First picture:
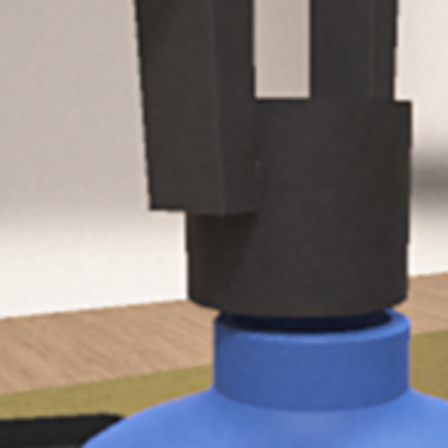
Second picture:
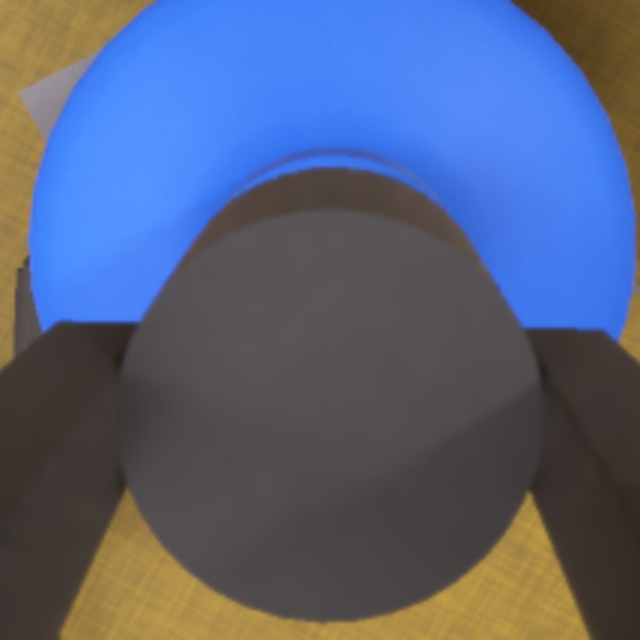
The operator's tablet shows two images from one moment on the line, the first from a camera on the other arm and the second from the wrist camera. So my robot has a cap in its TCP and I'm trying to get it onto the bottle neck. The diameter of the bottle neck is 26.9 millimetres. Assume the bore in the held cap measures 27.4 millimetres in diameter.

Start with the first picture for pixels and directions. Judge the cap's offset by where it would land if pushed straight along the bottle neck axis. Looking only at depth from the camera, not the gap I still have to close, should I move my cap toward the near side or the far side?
Toward the near side.

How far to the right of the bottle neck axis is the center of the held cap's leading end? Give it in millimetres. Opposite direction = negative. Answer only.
-2
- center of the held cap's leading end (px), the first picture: (297, 296)
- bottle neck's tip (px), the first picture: (311, 316)
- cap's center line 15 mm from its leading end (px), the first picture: (297, 185)
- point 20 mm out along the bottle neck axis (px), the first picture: (312, 167)
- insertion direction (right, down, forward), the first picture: [0.00, 0.98, 0.19]
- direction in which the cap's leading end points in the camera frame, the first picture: [0.00, 0.98, 0.18]
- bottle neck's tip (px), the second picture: (334, 298)
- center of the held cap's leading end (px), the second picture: (332, 328)
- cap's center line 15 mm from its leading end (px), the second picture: (331, 376)
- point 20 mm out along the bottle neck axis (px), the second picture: (333, 356)
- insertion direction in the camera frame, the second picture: [-0.03, -0.13, 0.99]
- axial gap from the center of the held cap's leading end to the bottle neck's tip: 3 mm
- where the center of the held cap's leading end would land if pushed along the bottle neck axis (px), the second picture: (332, 322)
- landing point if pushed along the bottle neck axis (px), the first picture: (297, 314)
